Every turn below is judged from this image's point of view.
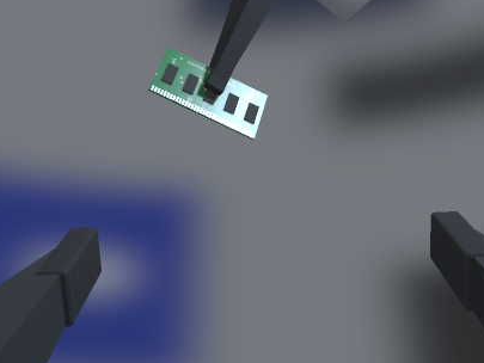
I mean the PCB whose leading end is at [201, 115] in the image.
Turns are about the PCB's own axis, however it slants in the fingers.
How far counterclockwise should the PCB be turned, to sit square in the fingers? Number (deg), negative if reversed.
-5
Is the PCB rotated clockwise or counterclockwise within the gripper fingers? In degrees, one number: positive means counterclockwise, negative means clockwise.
5
